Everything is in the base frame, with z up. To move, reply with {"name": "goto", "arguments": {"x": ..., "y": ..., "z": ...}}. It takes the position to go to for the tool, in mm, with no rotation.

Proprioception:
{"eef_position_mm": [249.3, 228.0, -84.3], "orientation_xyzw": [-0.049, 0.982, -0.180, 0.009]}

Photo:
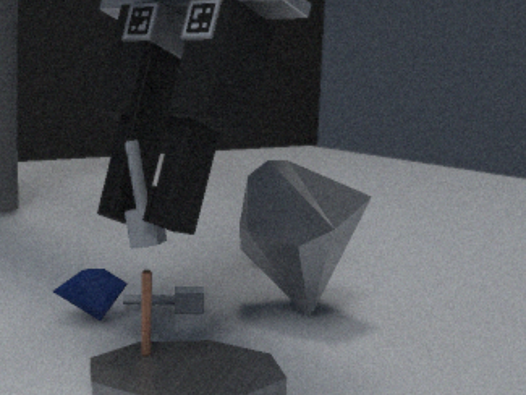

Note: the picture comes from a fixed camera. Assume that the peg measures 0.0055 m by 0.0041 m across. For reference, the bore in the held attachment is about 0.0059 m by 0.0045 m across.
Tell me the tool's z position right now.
-84.3

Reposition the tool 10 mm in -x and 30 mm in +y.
{"name": "goto", "arguments": {"x": 239.3, "y": 258.0, "z": -84.3}}
